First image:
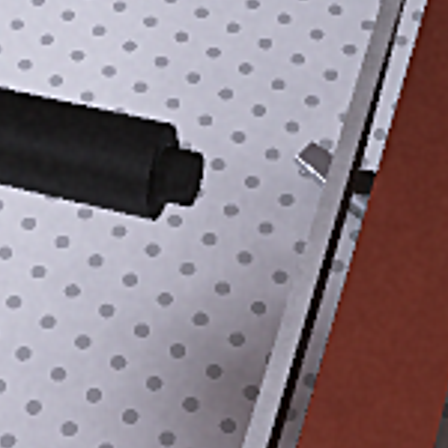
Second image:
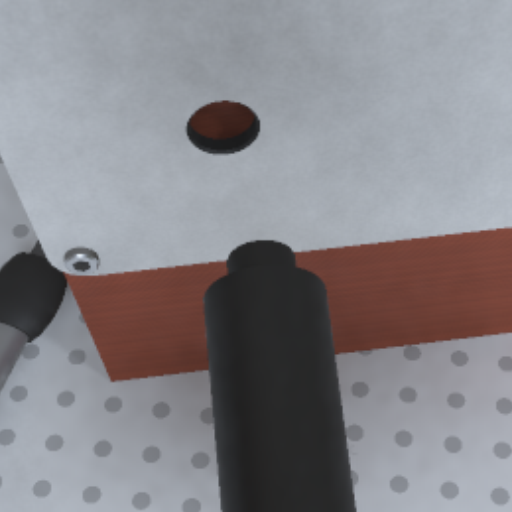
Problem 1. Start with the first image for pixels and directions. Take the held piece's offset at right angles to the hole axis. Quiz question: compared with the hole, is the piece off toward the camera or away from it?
Toward it

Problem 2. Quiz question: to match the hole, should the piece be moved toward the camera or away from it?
Away from it

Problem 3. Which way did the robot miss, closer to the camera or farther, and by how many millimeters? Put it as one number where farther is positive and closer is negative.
-1.8 mm

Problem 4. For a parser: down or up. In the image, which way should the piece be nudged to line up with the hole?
up

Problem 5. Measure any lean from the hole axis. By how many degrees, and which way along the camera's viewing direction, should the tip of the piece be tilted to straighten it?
4° away from the camera
